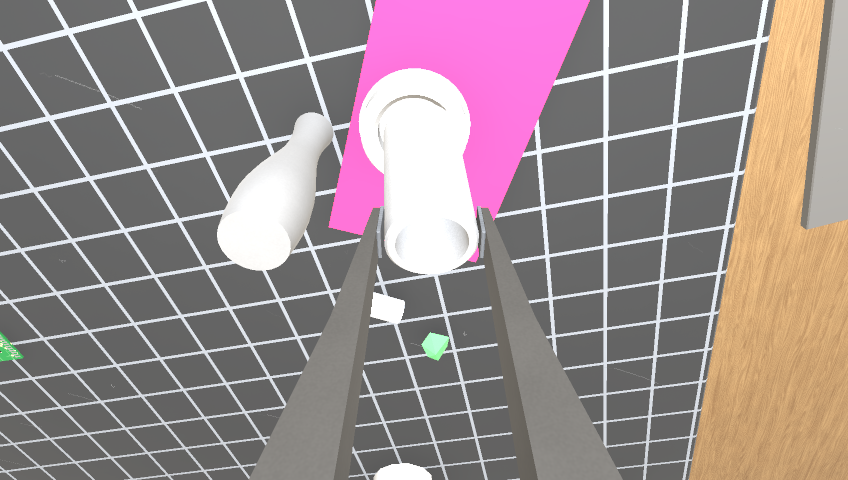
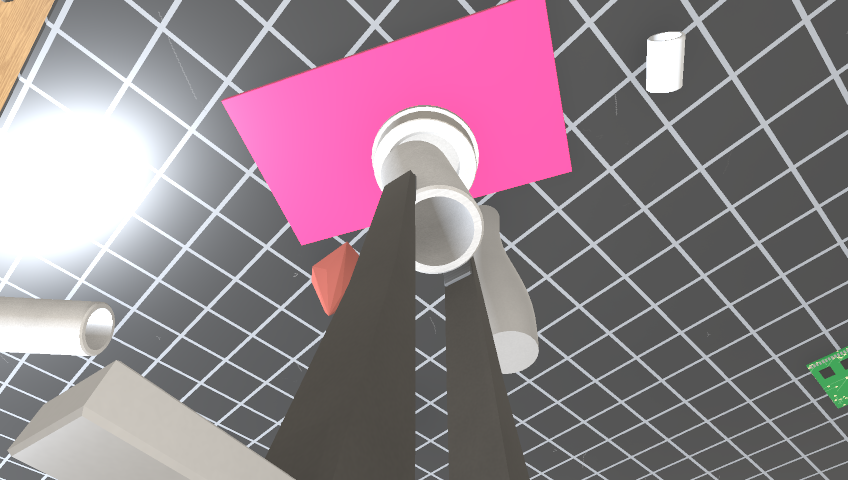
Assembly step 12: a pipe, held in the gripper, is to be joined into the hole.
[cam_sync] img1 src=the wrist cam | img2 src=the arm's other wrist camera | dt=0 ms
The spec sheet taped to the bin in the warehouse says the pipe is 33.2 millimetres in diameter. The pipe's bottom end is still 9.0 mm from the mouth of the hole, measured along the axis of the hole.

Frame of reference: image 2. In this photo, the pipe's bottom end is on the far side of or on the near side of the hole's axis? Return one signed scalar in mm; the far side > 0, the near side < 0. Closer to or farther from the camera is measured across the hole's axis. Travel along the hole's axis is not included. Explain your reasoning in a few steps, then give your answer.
Image 2: tip at [415, 175], hole at [425, 168]
Image 1: tip at [420, 136], hole at [414, 135]
Let g be the gap along the axis, d the offset away from image 2's camera, and s the offset to the right in image 2
s ≈ -4.4 mm
In image 2 it looks 3.1 mm out along the axis: 0.42 g + 0.91 d + 0.02 s = 3.1
In image 1 it looks 0.1 mm out along the axis: 0.36 g - 0.49 d + 0.8 s = 0.1
Solving: g = 9.1 mm, d = -0.7 mm
Answer: -0.7
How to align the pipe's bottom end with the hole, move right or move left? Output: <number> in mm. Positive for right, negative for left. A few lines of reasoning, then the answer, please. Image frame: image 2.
Tip at [415, 175], hole at [425, 168]
Gap along the axis ≈ 9.0 mm
Pushed straight in, it lands at [416, 167]
Its miss has a component of 9.0 px left
Scale that way ≈ 2.04 px/mm
Offset = 9.0 / 2.04 = 4.4 mm
Answer: 4.4
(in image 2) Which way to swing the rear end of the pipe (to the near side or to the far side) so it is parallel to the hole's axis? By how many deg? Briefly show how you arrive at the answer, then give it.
If it were straight, the pipe would be seen about 26° from end-on
It's seen about 17° from end-on
Its rear end leans 26 - 17 = 9° to the near side, so its tip points to the far side
Answer: 9 degrees to the far side
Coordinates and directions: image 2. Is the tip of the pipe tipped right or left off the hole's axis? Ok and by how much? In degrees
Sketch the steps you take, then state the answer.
Tip at [415, 175]
50 mm back along its center line: [429, 212]
If it were straight, that would be at [413, 232]
The difference has a component of 15.8 px right
At about 2.62 px/mm, that's 15.8 / 2.62 = 6.0 mm
Its rear end leans asin(6.0 / 50) = 7° that way, so its tip points left
Answer: 7 degrees left
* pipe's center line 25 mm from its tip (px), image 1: [424, 169]
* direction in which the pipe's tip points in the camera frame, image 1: [-0.06, -0.70, 0.71]
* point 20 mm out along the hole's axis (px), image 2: [425, 187]
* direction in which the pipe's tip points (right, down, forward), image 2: [-0.12, -0.41, 0.91]
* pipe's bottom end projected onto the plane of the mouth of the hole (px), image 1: [420, 129]
